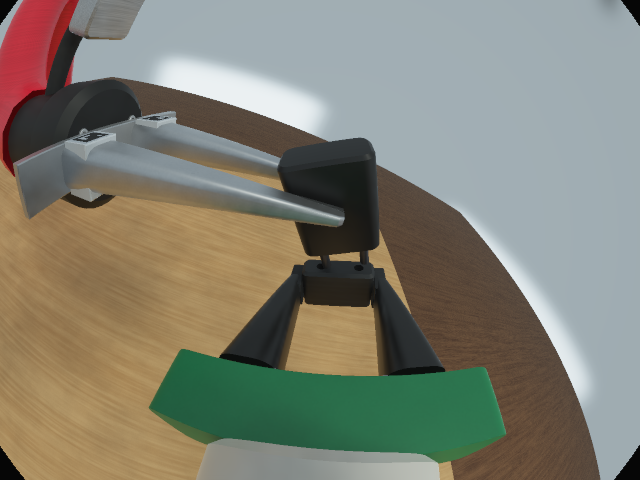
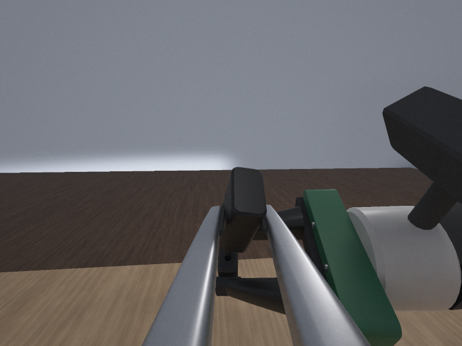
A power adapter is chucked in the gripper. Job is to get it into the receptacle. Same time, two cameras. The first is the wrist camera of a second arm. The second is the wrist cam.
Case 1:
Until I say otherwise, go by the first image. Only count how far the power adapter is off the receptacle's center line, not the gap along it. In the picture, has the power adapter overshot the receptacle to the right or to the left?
It has overshot to the right.
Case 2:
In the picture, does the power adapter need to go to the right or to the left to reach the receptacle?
It needs to go to the left.
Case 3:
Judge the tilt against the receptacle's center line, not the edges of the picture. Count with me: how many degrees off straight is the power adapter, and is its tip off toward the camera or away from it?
13.1 degrees, away from the camera.
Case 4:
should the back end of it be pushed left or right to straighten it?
right
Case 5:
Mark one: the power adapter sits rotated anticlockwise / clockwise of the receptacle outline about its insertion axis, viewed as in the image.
anticlockwise
